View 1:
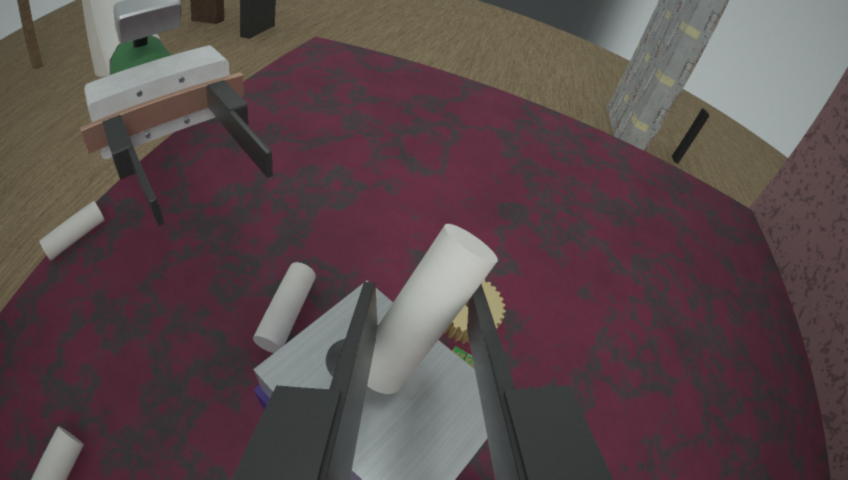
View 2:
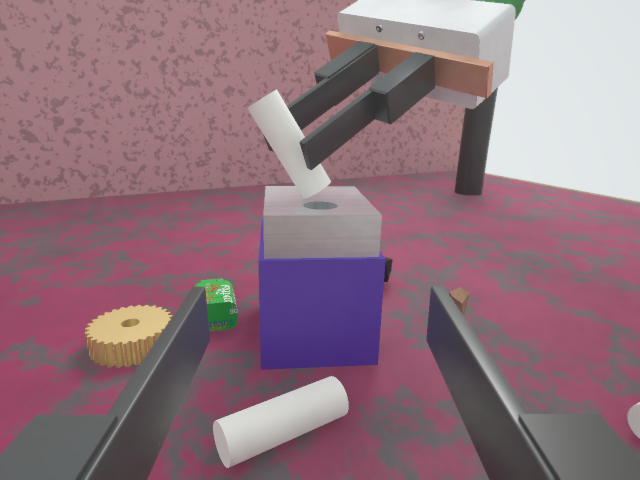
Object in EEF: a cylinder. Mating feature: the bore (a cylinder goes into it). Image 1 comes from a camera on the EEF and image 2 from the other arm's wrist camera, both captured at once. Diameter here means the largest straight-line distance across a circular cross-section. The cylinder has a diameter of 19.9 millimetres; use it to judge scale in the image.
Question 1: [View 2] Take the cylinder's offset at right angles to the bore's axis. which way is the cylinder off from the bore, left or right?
left
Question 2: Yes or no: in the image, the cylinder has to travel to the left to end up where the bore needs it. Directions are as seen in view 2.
No
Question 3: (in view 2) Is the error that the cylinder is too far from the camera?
Yes
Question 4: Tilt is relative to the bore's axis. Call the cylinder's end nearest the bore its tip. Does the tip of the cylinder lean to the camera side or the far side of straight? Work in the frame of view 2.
It leans to the far side, by 2.1°.
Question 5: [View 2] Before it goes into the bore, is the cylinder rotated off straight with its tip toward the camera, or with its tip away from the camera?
It's rotated with its tip away from the camera.
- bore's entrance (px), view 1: [351, 361]
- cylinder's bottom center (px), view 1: [378, 373]
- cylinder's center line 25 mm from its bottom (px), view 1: [412, 326]
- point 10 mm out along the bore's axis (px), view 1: [353, 350]
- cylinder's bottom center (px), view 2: [316, 189]
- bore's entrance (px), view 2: [320, 205]
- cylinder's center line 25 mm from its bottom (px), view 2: [295, 153]
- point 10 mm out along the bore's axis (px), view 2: [320, 188]
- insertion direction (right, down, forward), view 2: [-0.02, 0.95, 0.31]
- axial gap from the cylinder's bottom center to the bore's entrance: 7.1 mm
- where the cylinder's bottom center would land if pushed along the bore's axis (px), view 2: [316, 200]
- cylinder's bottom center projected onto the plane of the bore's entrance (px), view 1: [376, 379]
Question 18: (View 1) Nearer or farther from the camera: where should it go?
farther
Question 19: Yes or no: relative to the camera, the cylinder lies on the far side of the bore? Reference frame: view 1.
No
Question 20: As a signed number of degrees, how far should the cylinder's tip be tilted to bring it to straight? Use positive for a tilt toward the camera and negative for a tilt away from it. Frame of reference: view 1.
-26.9°
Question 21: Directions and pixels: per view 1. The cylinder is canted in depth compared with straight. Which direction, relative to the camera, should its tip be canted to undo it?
Away from the camera
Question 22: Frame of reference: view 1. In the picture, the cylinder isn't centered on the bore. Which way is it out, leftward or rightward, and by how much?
Rightward, 10.9 mm
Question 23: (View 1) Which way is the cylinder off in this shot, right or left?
It's off to the right.
